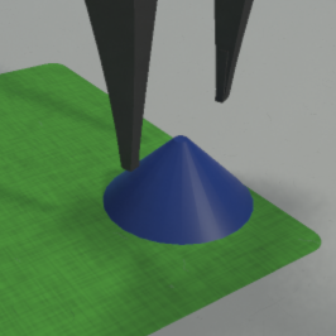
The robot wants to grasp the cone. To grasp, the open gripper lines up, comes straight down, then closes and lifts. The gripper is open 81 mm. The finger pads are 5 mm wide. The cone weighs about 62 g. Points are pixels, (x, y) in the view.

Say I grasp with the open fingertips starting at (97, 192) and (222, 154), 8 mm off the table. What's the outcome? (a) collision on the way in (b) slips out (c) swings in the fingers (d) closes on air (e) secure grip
b
